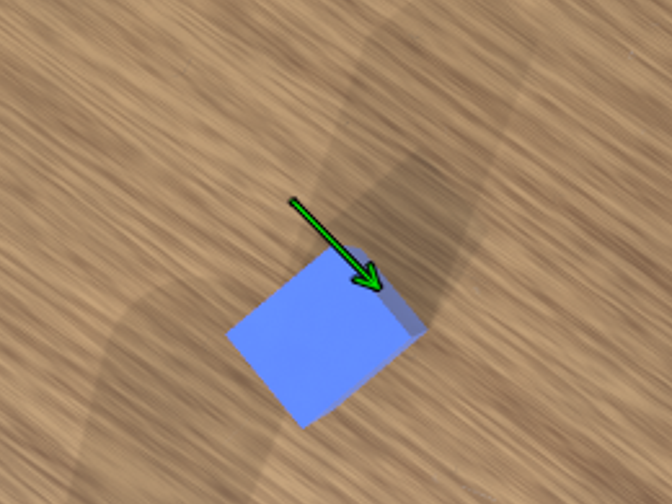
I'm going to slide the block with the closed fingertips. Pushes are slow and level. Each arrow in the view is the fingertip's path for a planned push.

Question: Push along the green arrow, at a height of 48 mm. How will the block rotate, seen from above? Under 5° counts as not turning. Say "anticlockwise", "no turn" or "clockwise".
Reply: clockwise
